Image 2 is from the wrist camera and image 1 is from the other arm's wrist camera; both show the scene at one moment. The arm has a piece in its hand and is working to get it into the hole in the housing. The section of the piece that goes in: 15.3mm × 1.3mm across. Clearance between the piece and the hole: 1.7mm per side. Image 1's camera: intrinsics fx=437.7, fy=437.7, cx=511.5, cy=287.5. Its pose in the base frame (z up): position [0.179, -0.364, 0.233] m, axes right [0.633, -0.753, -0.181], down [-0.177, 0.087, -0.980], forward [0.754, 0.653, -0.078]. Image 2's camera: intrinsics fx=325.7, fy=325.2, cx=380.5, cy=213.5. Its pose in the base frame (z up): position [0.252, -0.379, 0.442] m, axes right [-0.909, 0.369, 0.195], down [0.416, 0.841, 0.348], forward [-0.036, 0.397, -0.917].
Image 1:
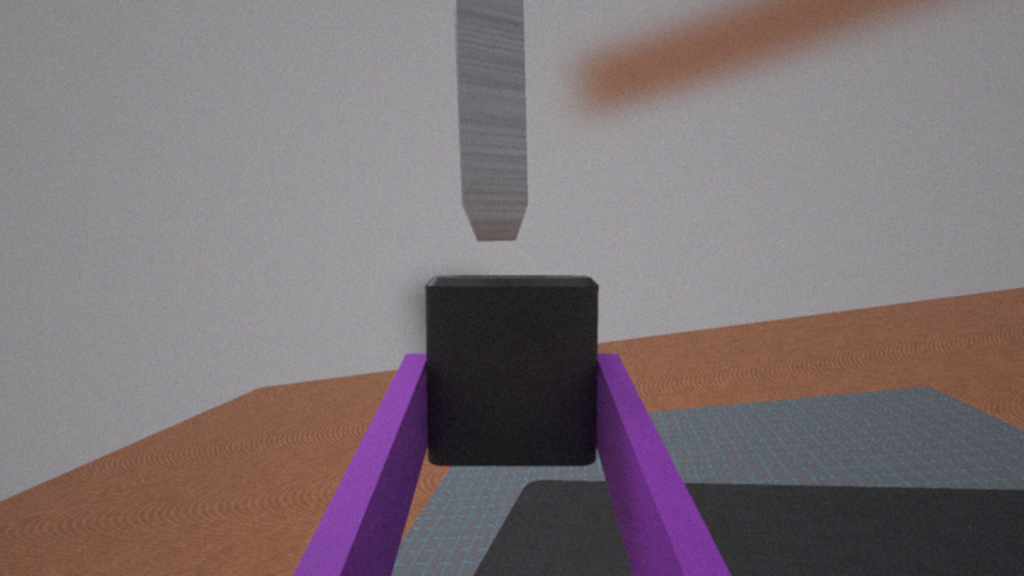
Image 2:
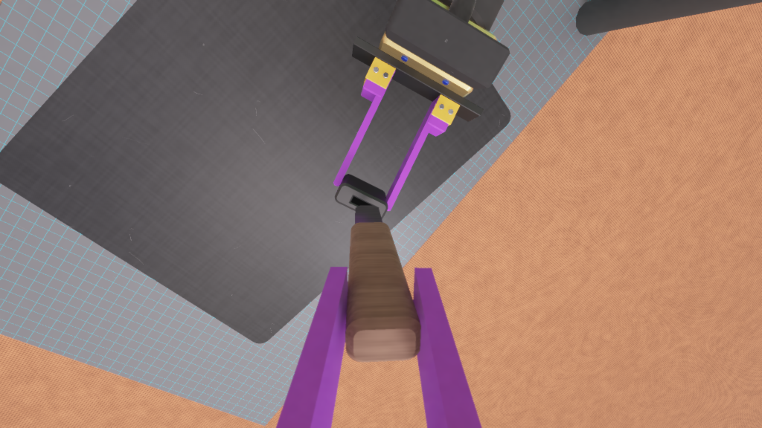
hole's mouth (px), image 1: [502, 276]
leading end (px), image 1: [497, 241]
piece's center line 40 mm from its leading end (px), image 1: [491, 49]
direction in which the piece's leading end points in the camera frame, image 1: [0.03, 0.99, 0.11]
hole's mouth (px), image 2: [363, 205]
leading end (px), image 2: [366, 205]
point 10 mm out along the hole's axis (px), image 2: [363, 208]
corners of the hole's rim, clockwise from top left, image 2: [353, 196], [377, 208], [374, 213], [350, 202]
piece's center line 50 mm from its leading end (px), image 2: [369, 228]
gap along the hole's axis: 7.8 mm
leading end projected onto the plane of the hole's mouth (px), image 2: [366, 203]
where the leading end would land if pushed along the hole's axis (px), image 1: [497, 276]

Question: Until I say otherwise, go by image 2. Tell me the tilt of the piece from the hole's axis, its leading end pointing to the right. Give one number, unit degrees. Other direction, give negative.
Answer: -2

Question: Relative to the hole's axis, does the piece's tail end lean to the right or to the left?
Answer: right

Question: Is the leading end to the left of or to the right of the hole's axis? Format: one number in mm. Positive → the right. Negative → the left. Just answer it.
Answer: 1.9

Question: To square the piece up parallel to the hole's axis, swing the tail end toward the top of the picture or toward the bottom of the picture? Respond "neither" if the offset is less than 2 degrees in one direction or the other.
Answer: neither

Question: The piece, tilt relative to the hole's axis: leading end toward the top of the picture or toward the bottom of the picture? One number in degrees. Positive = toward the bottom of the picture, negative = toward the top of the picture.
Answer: 1

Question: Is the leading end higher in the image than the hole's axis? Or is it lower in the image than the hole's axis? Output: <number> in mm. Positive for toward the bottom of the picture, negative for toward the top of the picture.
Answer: -1.5

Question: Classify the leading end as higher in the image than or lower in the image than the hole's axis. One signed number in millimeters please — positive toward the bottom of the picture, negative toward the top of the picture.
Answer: -1.5

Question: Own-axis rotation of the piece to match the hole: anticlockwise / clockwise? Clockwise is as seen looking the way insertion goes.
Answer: clockwise

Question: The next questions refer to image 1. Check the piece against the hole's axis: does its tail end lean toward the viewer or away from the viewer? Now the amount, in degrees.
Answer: toward, 2 degrees

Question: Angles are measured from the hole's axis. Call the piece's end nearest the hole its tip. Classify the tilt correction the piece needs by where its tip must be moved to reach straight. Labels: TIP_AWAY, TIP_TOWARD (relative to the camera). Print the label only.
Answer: TIP_TOWARD

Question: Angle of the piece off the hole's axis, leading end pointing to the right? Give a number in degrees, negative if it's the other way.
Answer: 2

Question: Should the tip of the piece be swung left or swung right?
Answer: It should be swung left.
